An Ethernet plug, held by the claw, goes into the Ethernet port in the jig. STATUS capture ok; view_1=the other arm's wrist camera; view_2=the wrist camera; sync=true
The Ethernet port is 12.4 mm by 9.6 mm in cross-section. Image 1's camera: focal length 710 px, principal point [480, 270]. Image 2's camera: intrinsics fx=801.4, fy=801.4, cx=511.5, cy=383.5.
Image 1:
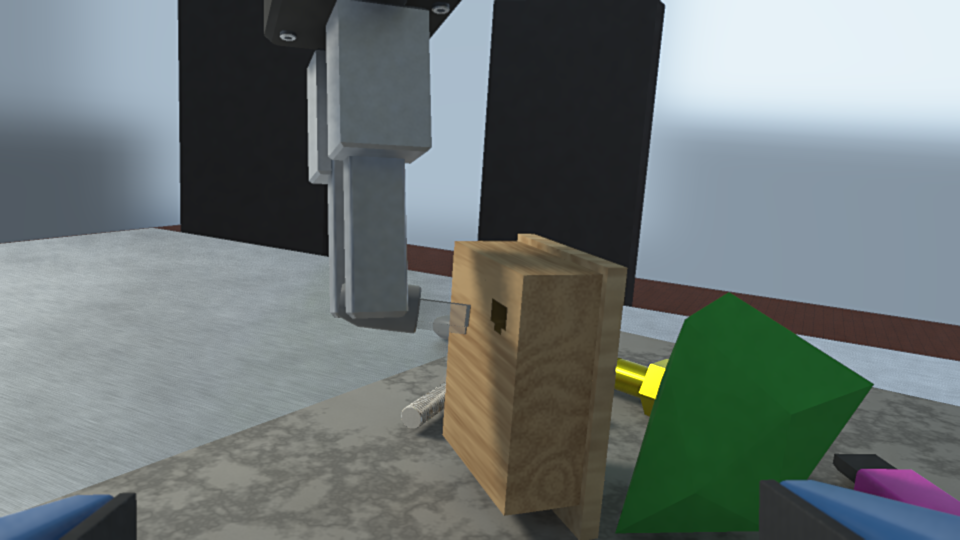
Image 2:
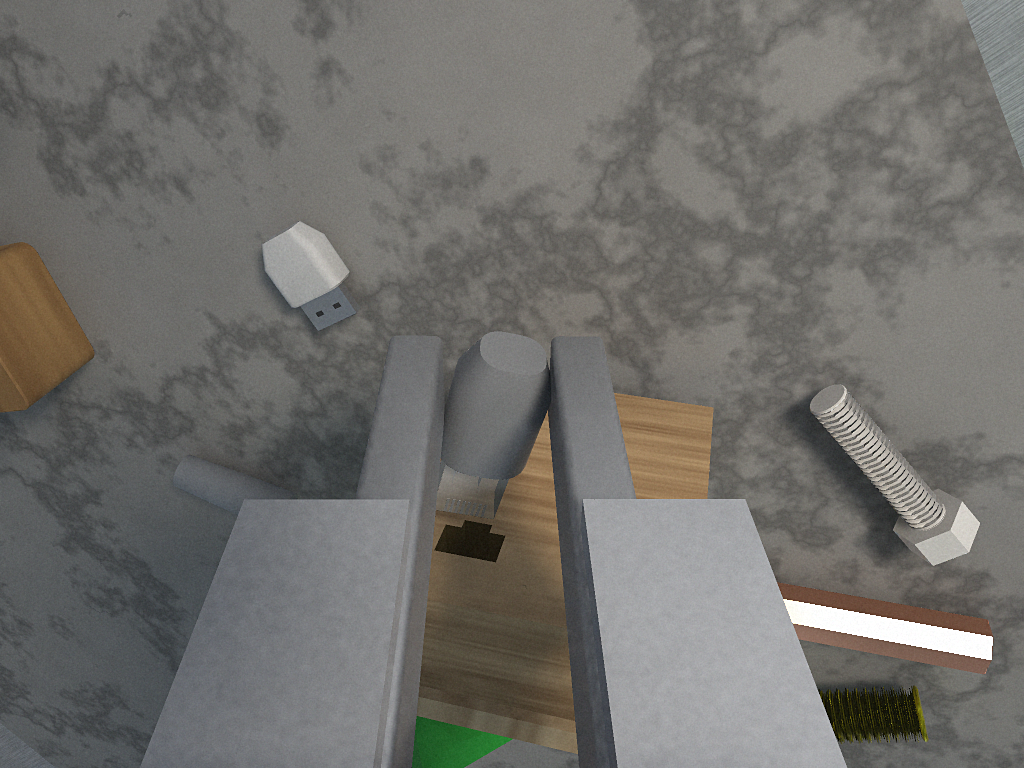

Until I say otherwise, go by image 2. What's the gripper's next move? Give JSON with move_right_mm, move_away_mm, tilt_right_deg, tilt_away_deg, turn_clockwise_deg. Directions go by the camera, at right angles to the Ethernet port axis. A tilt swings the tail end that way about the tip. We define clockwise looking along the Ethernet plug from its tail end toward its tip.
{"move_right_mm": 1.0, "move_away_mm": -0.3, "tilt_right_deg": -13, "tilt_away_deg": 10, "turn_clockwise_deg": 15}
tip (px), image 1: [467, 316]
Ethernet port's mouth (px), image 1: [498, 314]
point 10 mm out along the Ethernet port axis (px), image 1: [468, 315]
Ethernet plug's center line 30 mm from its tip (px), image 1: [367, 303]
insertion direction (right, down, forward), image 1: [0.93, -0.01, 0.37]
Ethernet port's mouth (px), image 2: [470, 542]
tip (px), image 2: [463, 501]
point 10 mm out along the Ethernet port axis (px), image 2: [469, 504]
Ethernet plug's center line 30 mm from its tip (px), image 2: [501, 388]
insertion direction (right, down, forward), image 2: [-0.01, 0.83, 0.56]
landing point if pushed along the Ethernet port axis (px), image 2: [464, 542]
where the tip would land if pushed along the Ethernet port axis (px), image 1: [500, 315]

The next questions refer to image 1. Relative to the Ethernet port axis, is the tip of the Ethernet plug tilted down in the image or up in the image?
down
